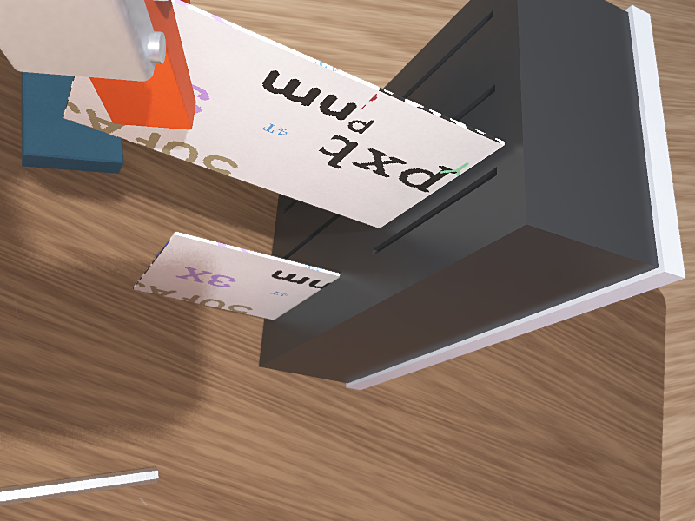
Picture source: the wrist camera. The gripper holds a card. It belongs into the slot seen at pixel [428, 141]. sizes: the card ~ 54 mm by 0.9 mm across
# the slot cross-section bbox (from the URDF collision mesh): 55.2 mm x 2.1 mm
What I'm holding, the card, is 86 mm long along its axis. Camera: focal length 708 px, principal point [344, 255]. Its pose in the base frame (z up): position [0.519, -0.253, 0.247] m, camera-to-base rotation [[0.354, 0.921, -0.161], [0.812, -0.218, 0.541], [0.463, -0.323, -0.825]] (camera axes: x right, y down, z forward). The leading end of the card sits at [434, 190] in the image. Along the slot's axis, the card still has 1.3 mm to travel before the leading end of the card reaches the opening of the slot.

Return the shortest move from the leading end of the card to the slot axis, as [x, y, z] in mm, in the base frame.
[-15.5, 8.2, -5.3]
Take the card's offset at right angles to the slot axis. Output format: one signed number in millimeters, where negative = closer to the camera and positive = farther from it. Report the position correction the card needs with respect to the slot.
14.5
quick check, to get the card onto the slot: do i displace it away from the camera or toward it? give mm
away from the camera, 14.5 mm
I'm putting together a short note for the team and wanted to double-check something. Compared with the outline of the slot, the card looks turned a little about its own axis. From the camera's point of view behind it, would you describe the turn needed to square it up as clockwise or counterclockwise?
Counterclockwise
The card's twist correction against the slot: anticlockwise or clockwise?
The twist correction is anticlockwise.
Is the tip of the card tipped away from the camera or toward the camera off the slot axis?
Toward
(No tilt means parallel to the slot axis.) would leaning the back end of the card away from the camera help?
no
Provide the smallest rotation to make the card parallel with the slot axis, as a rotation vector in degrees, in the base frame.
[0, 0, 3]
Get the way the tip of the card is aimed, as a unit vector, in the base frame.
[0.52, 0.86, 0.00]
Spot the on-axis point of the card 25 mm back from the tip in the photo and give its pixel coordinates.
[345, 156]
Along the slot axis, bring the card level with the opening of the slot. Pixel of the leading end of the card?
[438, 192]
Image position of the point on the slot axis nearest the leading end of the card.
[424, 140]
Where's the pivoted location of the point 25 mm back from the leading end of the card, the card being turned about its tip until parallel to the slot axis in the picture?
[345, 161]
